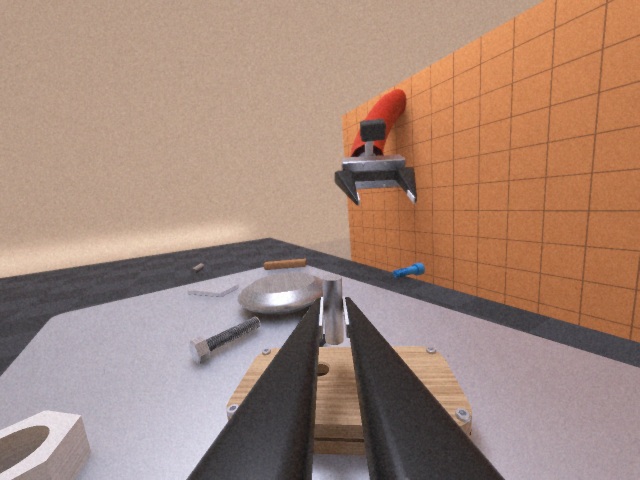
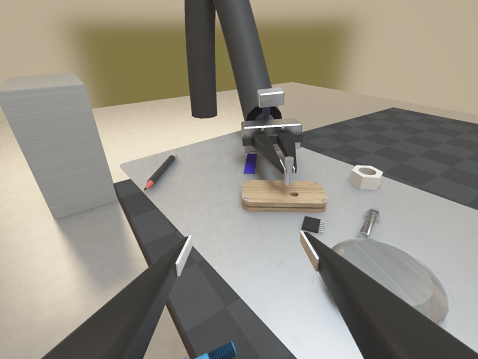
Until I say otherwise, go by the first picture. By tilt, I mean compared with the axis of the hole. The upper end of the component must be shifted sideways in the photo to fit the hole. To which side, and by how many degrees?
Left, 2°
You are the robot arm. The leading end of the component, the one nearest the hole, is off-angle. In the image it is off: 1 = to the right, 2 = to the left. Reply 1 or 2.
2
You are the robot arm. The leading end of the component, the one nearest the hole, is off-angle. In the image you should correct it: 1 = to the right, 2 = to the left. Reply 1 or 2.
1
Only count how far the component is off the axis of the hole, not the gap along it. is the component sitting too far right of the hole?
yes
